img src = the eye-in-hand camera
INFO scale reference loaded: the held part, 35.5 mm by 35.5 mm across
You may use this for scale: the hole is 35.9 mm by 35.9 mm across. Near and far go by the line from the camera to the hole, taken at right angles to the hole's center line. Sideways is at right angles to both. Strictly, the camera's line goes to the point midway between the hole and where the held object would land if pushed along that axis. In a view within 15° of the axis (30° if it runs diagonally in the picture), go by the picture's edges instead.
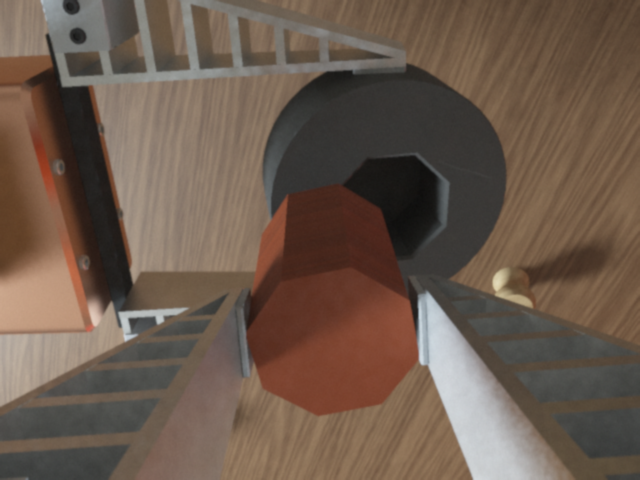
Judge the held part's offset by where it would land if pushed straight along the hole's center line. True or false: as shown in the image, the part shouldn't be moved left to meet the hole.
True
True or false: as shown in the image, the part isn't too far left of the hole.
False
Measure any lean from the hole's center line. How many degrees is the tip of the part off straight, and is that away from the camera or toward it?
7.0°, away from the camera
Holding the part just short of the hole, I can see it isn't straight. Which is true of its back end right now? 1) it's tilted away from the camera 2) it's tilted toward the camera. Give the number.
2
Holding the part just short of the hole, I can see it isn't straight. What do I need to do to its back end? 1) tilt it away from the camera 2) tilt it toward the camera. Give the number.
1
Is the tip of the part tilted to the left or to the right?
The tip is tilted to the right.
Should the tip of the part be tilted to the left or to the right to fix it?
The tip should be tilted to the left.
